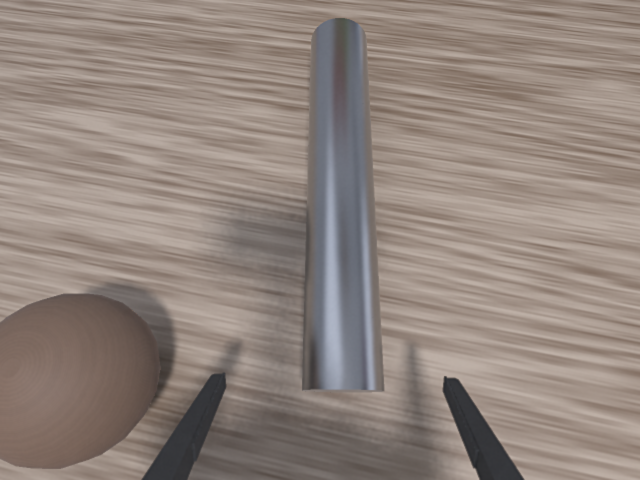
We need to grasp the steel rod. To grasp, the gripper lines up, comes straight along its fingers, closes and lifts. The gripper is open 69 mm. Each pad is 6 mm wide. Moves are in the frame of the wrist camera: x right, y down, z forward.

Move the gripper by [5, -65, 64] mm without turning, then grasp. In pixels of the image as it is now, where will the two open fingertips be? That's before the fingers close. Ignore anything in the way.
[268, 197] and [411, 197]

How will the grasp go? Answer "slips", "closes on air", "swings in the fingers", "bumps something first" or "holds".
holds

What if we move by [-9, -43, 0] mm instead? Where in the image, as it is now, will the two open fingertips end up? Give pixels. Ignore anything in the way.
[197, 245] and [413, 246]
